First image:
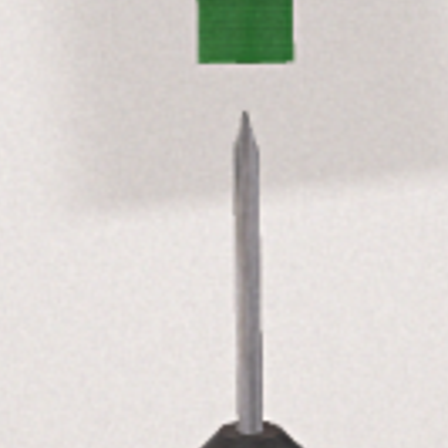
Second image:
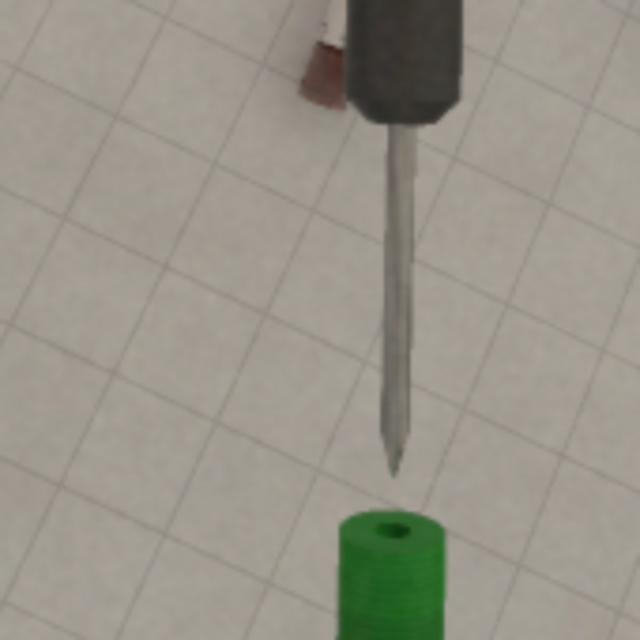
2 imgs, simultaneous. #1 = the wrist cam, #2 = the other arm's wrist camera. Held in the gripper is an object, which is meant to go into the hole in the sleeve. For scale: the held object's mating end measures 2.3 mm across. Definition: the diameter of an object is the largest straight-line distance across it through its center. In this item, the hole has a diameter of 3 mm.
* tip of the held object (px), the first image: (244, 111)
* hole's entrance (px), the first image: (245, 63)
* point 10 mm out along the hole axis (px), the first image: (247, 177)
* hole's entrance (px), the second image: (392, 530)
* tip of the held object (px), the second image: (393, 476)
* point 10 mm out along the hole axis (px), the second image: (395, 400)
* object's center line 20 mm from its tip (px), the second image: (399, 219)
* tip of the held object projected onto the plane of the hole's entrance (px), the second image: (392, 531)
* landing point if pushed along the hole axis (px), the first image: (243, 63)
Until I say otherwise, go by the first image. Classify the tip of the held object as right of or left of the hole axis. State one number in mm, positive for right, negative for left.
0
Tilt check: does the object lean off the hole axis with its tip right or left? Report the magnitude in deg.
0 deg
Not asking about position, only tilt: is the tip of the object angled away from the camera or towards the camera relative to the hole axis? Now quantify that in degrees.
0 deg
